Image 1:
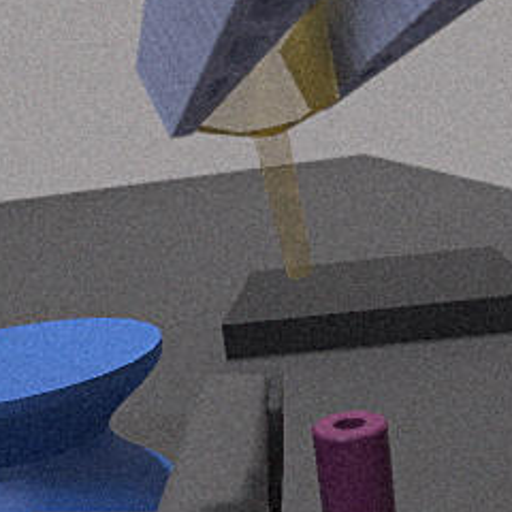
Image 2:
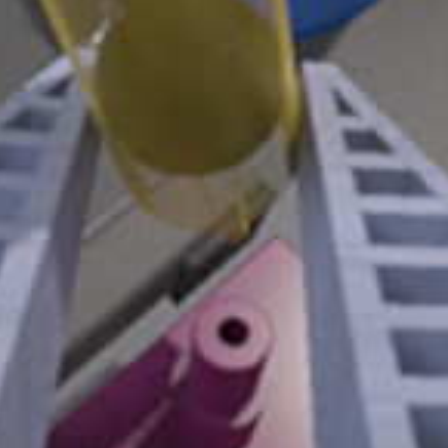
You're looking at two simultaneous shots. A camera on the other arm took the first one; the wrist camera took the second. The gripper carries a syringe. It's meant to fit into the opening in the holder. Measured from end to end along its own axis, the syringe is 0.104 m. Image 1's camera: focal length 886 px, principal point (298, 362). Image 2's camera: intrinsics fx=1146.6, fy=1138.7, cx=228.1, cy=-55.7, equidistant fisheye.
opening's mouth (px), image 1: (349, 423)
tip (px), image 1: (300, 273)
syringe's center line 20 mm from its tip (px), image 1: (272, 142)
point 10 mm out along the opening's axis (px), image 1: (342, 362)
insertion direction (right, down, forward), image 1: [0.12, 0.95, 0.28]
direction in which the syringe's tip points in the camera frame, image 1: [0.20, 0.86, 0.46]
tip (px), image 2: (232, 229)
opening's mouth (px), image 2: (233, 332)
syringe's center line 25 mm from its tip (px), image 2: (208, 144)
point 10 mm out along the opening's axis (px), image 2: (240, 305)
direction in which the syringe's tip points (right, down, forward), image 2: [0.11, 0.59, 0.80]
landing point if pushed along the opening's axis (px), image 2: (218, 302)
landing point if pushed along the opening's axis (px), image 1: (318, 422)

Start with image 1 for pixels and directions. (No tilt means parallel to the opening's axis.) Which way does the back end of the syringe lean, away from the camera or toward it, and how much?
Toward the camera, 11 degrees.

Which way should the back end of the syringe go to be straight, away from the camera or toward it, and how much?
Away from the camera, 11 degrees.

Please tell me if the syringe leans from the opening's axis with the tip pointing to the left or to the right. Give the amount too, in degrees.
right, 5°

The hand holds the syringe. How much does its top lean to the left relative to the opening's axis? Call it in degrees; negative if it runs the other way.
5

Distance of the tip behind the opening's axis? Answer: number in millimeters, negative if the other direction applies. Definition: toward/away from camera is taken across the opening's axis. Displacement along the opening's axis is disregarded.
1.8

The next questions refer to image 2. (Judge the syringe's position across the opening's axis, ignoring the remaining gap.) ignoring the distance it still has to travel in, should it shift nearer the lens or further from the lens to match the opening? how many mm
nearer the lens, 4.1 mm

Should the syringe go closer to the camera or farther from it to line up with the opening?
Closer
